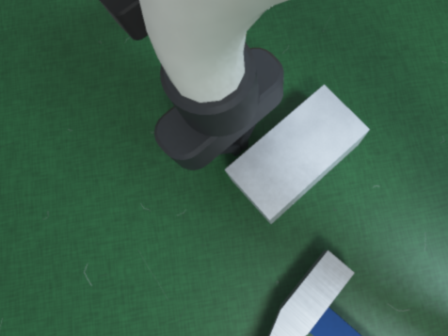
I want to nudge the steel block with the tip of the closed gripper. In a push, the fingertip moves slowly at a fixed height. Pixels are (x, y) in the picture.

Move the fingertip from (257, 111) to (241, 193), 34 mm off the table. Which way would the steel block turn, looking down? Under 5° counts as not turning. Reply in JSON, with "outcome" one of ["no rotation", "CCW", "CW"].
{"outcome": "CCW"}
